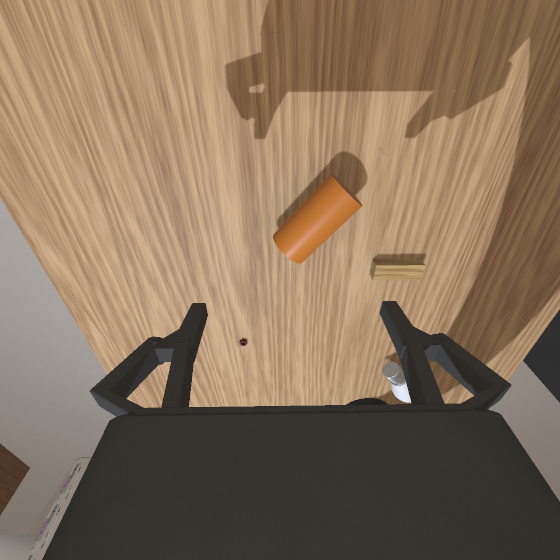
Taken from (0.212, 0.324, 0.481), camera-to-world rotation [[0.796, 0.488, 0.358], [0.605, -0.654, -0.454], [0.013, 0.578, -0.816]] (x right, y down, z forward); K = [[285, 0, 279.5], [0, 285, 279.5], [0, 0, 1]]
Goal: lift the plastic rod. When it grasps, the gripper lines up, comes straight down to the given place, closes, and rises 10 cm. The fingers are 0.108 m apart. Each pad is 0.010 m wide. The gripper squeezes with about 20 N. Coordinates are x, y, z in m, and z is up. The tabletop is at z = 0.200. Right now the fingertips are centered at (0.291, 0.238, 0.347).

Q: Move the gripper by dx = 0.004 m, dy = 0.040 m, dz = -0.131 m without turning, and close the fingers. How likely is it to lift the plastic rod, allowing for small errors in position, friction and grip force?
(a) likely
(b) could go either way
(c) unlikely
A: c

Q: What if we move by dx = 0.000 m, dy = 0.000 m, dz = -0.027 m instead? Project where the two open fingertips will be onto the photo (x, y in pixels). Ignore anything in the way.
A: (214, 283) and (369, 282)

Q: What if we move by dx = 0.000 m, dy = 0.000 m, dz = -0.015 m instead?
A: (211, 294) and (374, 292)

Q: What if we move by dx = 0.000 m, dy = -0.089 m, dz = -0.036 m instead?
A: (164, 344) and (289, 342)

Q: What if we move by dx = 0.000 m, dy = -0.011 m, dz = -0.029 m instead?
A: (207, 292) and (357, 290)

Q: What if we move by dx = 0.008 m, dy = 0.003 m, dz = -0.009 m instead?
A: (223, 303) and (388, 301)

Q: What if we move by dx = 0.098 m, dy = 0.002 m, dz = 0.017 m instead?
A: (329, 388) and (484, 386)

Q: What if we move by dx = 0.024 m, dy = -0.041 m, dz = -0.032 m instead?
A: (216, 327) and (350, 326)

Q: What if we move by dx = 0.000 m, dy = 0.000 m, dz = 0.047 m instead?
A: (187, 374) and (410, 371)
